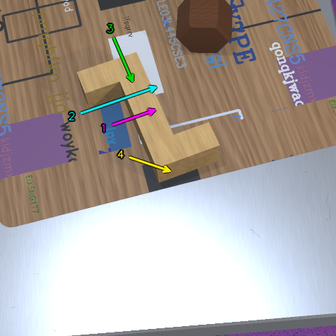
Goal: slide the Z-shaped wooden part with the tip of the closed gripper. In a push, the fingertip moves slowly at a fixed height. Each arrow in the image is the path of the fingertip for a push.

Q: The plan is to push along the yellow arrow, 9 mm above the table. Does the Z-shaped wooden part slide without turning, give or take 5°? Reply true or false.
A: false
